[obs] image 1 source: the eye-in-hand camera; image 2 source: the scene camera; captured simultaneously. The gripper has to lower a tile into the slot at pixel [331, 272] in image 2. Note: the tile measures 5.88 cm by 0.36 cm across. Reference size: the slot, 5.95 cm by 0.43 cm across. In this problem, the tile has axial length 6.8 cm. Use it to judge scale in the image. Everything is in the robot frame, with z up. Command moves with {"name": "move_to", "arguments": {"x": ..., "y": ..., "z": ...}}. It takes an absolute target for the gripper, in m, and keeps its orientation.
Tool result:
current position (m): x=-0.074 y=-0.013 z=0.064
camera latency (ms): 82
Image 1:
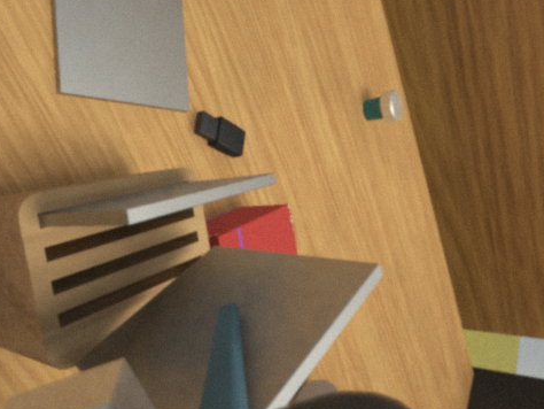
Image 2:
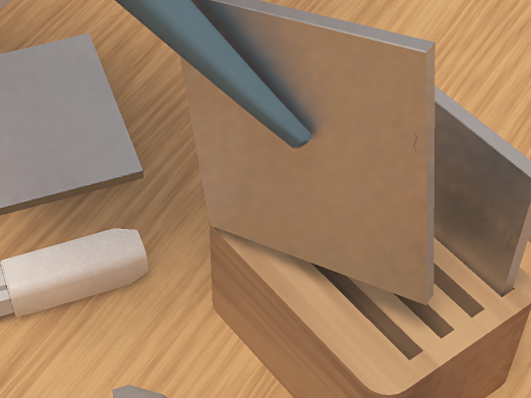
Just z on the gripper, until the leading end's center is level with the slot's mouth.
{"name": "move_to", "arguments": {"x": -0.074, "y": -0.013, "z": 0.057}}
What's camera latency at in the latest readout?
82 ms
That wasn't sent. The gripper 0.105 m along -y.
{"name": "move_to", "arguments": {"x": -0.074, "y": -0.118, "z": 0.064}}
